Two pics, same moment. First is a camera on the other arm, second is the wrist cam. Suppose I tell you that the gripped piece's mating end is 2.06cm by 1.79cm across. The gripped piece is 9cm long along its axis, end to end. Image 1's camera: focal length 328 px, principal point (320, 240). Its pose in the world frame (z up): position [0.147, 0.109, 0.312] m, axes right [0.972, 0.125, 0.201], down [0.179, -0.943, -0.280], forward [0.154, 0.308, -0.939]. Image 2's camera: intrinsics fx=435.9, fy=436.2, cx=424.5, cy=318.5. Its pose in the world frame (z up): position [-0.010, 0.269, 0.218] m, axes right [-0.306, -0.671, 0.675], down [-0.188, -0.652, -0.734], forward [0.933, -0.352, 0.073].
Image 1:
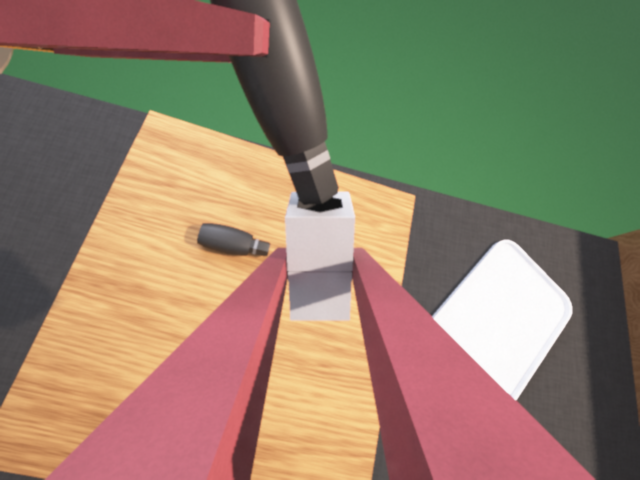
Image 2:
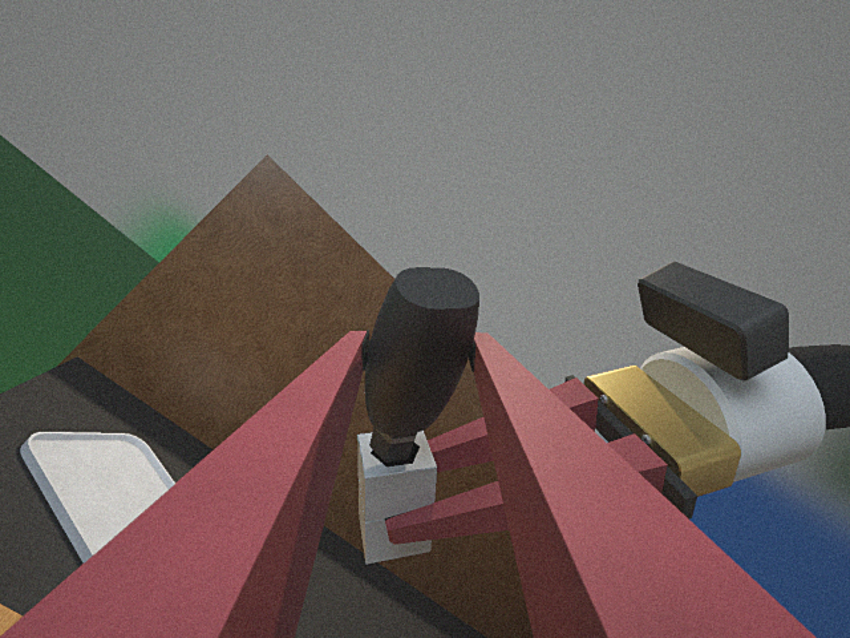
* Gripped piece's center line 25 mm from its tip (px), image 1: (301, 141)
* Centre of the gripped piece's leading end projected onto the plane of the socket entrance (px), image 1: (319, 201)
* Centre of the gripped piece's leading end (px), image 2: (390, 445)
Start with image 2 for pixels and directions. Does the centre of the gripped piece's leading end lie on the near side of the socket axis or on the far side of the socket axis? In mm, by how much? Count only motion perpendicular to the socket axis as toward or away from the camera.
0.6 mm to the near side
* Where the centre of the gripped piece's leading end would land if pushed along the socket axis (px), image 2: (390, 450)
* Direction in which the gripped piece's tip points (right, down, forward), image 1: [0.30, 0.80, 0.52]
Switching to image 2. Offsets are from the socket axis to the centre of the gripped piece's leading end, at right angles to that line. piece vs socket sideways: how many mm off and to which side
2.2 mm, left
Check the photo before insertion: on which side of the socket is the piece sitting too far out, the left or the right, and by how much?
The left, 2.2 mm
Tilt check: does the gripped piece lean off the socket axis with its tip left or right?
Left
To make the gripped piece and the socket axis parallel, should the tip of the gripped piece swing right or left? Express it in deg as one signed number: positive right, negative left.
9
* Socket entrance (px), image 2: (395, 449)
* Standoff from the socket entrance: 2.8 mm
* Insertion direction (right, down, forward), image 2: [-0.05, 0.91, 0.41]
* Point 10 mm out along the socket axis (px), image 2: (396, 432)
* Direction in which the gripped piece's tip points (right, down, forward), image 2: [-0.22, 0.75, 0.63]
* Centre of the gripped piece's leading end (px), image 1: (319, 195)
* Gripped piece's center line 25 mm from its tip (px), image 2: (401, 411)
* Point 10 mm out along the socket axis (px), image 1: (319, 181)
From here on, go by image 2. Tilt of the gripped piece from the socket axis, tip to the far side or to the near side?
Far side
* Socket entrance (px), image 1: (319, 203)
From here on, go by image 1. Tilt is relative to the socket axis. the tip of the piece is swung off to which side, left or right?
right
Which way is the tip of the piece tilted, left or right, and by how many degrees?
Right, 17 degrees
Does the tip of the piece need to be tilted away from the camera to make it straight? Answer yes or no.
no
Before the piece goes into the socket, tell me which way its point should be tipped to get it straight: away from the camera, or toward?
Toward
